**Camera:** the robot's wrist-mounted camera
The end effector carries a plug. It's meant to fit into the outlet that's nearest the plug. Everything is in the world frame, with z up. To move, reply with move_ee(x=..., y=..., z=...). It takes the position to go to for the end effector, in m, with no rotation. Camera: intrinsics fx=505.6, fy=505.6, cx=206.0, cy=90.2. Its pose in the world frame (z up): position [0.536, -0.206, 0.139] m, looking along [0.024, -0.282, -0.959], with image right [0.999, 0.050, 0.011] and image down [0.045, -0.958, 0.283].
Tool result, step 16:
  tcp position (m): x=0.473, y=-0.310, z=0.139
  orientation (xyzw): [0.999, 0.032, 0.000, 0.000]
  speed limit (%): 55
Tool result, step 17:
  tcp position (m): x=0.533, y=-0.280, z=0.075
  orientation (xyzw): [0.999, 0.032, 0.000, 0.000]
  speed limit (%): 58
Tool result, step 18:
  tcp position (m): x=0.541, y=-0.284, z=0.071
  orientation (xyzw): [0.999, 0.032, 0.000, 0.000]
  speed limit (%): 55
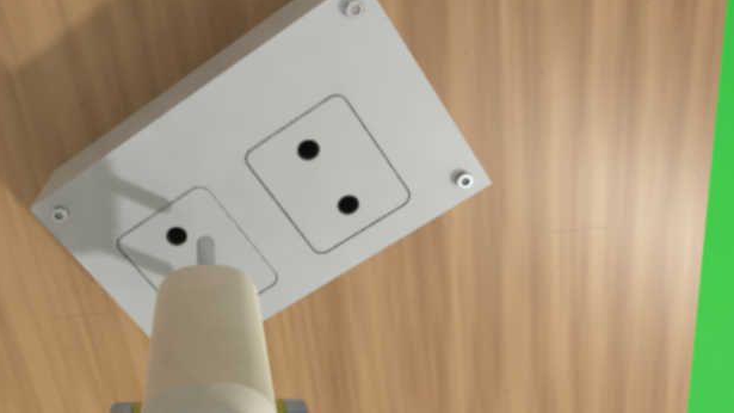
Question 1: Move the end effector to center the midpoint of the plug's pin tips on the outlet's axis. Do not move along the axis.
move_ee(x=0.539, y=-0.286, z=0.071)

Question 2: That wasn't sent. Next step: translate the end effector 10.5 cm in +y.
move_ee(x=0.541, y=-0.179, z=0.071)
